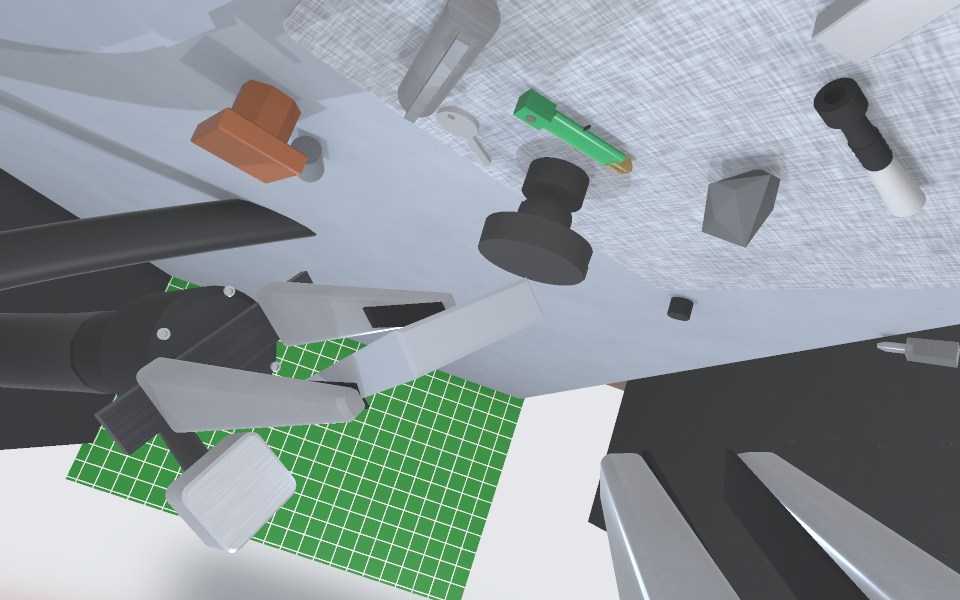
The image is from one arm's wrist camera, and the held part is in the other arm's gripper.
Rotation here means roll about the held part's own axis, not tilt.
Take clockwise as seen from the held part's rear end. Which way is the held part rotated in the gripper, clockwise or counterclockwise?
counterclockwise
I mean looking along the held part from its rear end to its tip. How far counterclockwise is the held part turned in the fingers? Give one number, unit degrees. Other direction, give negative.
18
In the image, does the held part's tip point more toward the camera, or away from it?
toward
